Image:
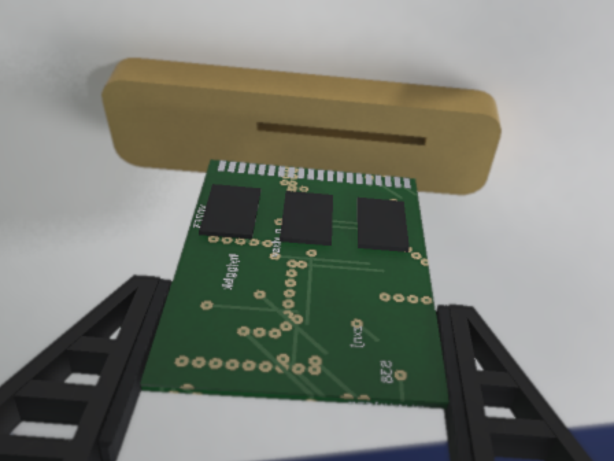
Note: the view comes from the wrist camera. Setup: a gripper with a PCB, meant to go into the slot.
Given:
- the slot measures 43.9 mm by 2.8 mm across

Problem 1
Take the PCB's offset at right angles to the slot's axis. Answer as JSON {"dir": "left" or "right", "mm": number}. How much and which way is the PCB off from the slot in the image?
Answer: {"dir": "left", "mm": 5.4}

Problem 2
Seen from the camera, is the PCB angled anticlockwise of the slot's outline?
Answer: No

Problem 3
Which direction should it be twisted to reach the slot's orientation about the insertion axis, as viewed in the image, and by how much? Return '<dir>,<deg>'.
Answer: counterclockwise,2

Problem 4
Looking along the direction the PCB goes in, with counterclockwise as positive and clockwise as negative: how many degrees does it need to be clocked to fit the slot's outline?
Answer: 2°

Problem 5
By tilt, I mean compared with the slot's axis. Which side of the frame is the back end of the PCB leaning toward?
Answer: Right

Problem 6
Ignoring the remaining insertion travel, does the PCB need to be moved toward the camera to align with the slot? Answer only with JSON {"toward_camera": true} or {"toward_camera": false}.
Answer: {"toward_camera": false}

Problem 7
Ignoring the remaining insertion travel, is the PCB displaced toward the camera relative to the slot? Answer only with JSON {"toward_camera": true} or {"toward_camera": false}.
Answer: {"toward_camera": true}

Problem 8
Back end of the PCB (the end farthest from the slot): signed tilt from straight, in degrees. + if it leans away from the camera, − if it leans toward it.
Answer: -8°

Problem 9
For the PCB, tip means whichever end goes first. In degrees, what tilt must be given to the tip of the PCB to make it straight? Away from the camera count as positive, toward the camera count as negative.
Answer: -8°
